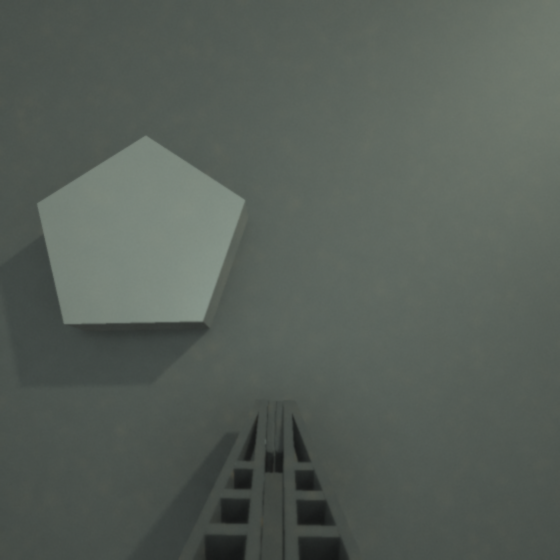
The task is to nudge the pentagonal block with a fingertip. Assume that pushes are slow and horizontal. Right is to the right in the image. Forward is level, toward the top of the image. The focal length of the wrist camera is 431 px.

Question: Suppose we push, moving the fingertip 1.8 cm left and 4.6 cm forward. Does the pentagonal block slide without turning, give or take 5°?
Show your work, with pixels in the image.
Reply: The push goes from (275, 410) to (216, 252).
In the image, it goes mostly up.
The center of mass is at (146, 241).
The push's line passes right of the center of mass.
Pushing up, right of the center of mass, turns it counterclockwise.
Answer: No

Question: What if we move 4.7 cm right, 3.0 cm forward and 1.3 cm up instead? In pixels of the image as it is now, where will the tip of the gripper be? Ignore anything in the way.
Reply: (452, 295)

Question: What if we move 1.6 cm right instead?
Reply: (333, 410)
